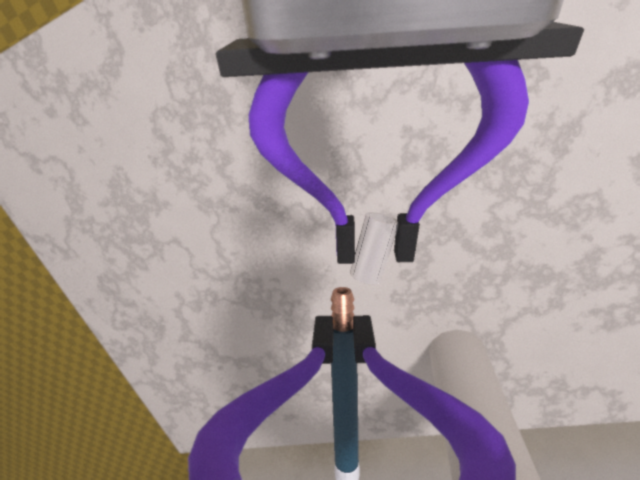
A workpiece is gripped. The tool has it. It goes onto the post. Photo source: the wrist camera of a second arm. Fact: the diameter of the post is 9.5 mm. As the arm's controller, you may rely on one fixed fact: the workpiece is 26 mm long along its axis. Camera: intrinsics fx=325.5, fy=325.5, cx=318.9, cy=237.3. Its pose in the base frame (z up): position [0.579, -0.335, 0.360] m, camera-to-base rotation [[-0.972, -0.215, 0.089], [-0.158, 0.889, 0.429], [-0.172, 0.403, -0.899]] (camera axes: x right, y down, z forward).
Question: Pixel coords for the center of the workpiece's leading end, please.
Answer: (365, 276)
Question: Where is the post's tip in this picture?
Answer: (342, 291)
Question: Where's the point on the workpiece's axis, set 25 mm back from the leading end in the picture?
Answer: (382, 219)
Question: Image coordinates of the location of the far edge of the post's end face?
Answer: (342, 286)
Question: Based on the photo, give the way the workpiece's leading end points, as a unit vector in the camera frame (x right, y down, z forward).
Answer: [-0.21, 0.91, 0.35]
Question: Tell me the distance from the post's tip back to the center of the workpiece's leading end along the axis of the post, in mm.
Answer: 2 mm
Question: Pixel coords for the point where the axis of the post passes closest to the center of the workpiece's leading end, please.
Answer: (342, 285)
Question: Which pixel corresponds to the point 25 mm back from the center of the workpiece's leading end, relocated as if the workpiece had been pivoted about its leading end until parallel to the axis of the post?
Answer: (365, 217)
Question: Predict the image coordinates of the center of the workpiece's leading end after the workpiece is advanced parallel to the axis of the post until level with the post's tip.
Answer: (365, 282)
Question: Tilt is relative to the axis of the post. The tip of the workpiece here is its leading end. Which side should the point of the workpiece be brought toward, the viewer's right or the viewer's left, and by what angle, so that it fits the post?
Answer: The viewer's right, 15°
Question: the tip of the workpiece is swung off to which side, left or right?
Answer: left
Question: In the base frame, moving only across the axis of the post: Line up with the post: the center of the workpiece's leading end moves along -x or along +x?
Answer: +x
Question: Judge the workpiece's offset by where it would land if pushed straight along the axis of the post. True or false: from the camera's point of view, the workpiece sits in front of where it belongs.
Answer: False
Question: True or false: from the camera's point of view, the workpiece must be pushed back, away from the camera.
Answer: False
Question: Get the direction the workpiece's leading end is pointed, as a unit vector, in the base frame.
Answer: [0.04, 0.99, 0.09]
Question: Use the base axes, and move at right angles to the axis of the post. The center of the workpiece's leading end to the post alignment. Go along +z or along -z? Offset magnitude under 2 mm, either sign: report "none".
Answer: +z
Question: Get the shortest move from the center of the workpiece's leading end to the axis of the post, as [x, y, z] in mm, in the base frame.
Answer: [8.5, 0.9, 8.8]
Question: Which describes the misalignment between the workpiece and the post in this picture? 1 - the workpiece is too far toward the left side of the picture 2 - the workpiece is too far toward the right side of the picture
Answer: 2
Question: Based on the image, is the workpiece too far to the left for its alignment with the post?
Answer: No
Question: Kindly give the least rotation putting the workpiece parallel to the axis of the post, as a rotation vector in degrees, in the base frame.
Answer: [1, -1, 15]
